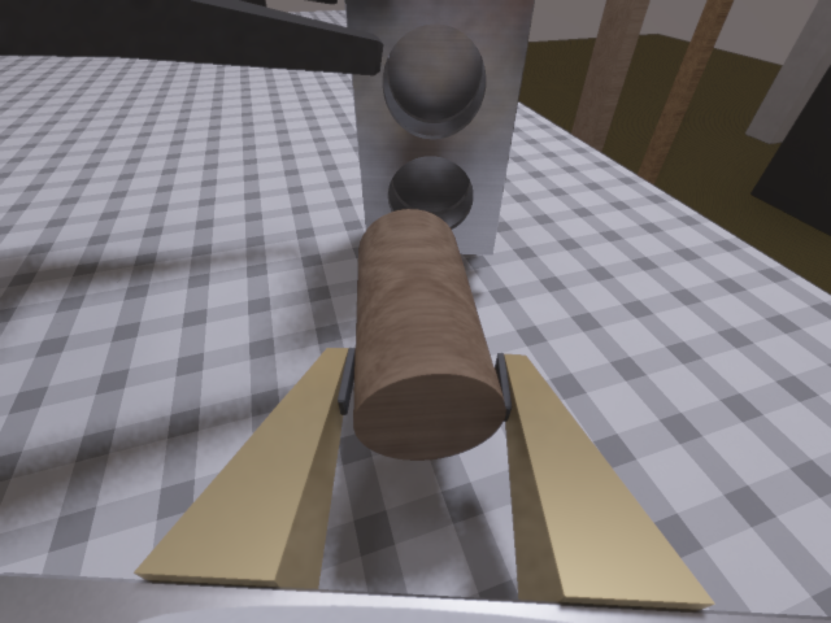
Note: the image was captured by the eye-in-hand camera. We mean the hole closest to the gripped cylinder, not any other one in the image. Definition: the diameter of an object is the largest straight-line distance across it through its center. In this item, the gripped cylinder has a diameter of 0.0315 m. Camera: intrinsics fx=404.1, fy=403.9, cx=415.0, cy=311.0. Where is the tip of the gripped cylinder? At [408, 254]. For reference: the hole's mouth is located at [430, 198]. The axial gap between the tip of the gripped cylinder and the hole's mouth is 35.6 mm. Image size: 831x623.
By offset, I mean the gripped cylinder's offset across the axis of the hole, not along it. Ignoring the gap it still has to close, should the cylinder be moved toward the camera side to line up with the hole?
Yes
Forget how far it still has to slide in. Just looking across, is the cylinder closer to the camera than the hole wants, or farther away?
farther away
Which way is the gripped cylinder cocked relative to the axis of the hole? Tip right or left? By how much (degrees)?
left, 7 deg
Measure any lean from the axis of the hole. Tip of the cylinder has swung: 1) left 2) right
1
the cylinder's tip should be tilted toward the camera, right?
yes
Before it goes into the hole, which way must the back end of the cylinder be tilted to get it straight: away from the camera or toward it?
The back end must be tilted 2° away from the camera.
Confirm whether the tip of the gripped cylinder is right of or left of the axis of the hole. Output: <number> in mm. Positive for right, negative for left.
-6.4
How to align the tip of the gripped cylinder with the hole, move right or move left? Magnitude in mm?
right, 6.4 mm
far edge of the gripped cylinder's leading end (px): [406, 292]
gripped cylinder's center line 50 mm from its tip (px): [424, 378]
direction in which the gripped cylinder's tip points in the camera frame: [-0.09, -0.67, 0.74]
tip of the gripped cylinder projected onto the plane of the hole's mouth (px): [413, 199]
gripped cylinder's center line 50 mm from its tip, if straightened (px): [395, 382]
